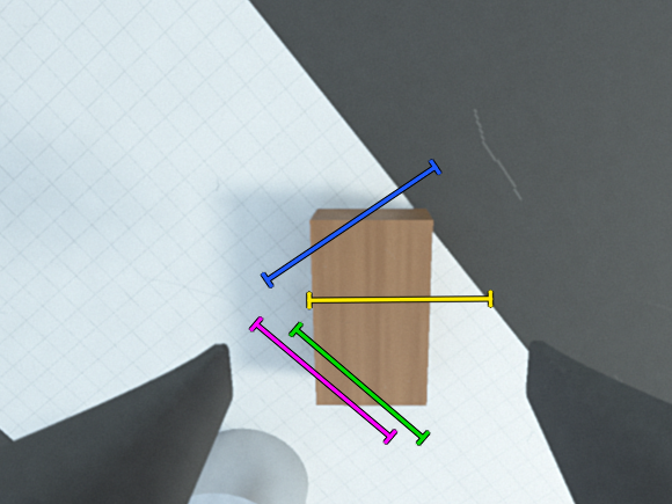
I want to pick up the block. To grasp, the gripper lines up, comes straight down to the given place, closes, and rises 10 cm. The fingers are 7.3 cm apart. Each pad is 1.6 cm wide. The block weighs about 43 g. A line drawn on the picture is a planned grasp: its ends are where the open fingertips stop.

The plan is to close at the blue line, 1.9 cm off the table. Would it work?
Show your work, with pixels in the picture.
Open fingertips: (267, 280) and (435, 167)
Way in: clear.
The fingers overlap it by 0.5 cm from their tips.
They meet a corner or a slope.
That's too steep for friction to hold.
Answer: No.
